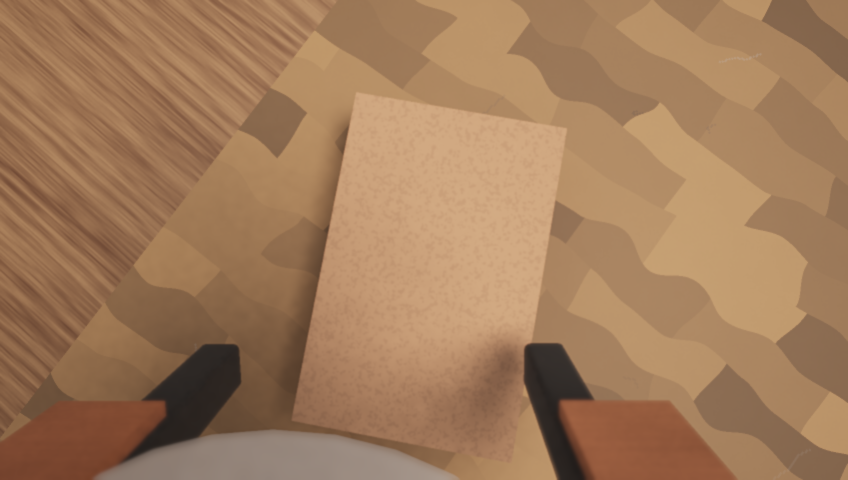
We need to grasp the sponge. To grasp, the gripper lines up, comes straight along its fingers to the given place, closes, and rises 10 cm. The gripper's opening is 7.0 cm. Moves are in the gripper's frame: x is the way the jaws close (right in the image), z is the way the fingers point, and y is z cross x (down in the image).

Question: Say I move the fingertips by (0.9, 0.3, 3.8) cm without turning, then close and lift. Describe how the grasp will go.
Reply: It's held firmly, and lifts cleanly.

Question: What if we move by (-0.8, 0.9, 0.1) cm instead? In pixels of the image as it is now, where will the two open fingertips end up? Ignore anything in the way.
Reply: (211, 397) and (488, 397)

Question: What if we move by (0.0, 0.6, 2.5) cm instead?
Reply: (270, 352) and (511, 351)
